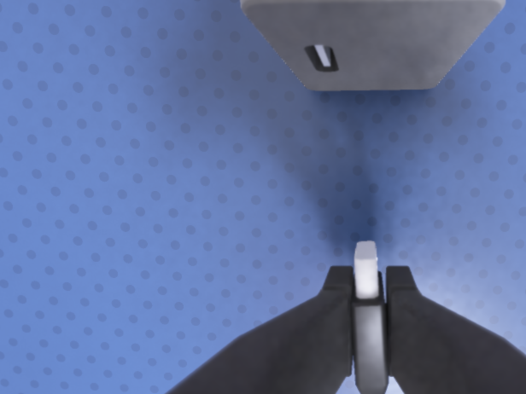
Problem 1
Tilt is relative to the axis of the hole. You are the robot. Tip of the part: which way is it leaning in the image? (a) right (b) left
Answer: b
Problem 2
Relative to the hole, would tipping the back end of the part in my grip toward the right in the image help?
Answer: No
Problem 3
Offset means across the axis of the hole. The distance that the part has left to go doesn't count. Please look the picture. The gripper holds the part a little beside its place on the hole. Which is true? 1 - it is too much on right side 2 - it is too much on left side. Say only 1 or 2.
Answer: 1
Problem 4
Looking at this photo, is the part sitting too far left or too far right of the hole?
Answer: It's sitting too far right.
